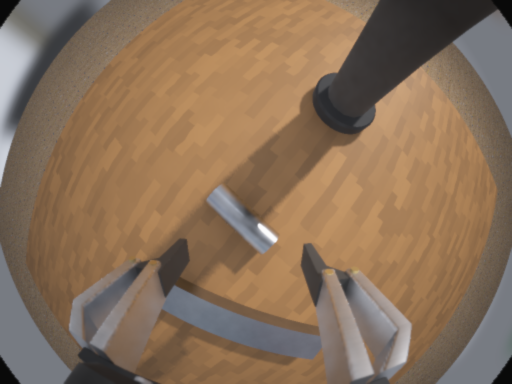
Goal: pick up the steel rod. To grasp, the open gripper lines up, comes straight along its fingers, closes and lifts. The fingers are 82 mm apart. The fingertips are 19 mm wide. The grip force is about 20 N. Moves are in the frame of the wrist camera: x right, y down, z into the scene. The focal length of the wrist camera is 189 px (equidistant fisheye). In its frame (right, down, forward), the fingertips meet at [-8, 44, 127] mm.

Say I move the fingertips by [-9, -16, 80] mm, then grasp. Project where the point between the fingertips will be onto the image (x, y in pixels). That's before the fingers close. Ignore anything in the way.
[240, 217]

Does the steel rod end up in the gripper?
Yes.

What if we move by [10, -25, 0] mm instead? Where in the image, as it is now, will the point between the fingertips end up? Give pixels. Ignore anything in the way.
[258, 219]

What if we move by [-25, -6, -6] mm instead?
[205, 247]

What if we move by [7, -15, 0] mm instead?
[254, 234]

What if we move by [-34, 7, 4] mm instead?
[198, 260]
